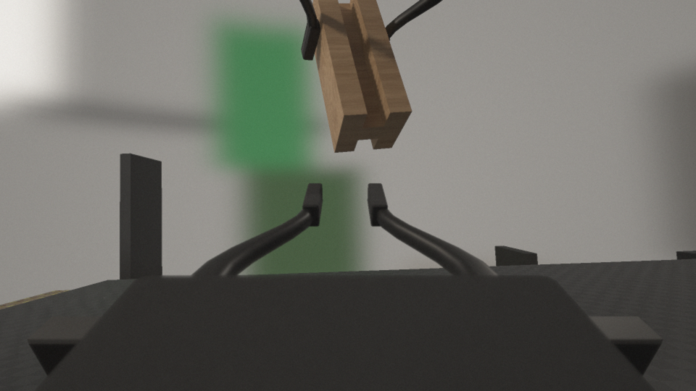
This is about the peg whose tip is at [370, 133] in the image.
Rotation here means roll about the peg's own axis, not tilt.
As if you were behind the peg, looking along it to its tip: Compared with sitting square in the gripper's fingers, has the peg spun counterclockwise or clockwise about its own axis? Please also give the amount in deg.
clockwise, 10°
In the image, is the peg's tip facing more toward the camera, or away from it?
toward
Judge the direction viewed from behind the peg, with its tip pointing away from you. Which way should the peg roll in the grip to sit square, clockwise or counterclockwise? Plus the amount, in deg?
counterclockwise, 10°
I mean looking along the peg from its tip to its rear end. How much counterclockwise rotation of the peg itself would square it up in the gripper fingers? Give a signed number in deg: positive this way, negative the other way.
-10
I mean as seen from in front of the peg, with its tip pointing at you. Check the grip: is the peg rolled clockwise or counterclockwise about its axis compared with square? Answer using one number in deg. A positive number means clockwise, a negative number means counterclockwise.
-10
